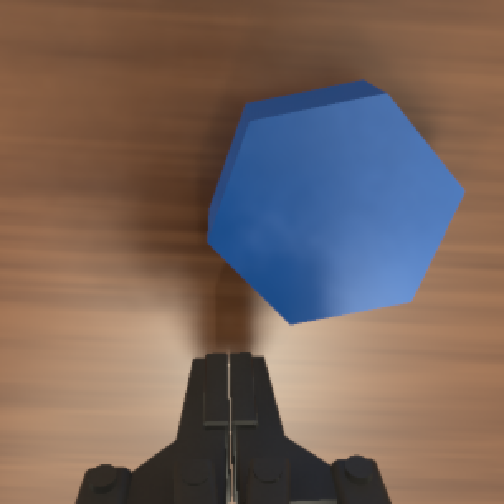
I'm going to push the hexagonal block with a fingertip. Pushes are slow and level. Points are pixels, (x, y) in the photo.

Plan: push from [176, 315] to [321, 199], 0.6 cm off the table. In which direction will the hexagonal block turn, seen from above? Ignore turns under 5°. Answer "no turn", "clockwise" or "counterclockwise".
no turn
